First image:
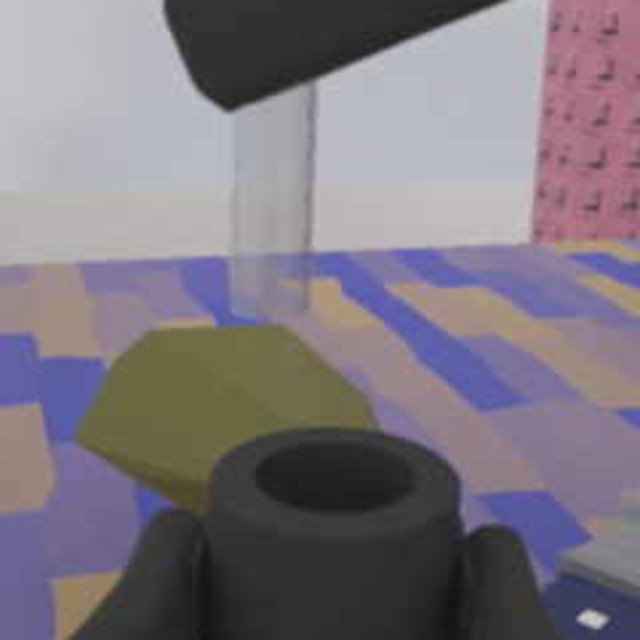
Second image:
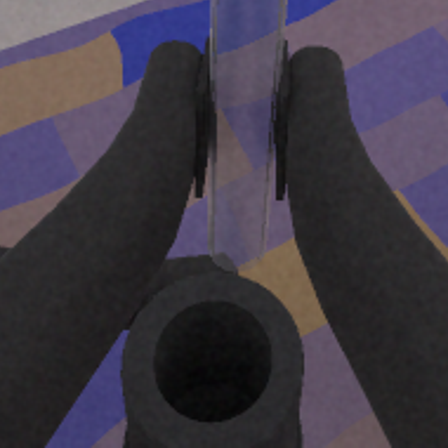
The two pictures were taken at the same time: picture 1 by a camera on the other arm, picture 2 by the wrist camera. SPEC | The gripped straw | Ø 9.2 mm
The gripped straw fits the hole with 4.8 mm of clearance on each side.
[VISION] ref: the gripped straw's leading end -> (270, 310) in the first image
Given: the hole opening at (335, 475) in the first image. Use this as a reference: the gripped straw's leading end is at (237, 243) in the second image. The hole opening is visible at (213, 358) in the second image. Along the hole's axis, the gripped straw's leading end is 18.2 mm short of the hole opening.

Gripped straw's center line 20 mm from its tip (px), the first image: (274, 136)
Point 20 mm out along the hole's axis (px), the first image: (340, 310)
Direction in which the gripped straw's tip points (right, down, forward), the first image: [-0.04, 0.96, 0.27]
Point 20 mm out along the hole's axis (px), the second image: (212, 293)
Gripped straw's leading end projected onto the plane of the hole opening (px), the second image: (235, 303)
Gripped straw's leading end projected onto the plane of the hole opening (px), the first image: (268, 454)
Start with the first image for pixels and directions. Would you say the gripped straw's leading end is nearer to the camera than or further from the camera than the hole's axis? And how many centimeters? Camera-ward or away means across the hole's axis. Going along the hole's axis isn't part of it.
Further, 0.53 cm
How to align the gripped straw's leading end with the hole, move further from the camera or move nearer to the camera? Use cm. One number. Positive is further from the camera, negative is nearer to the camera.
-0.53
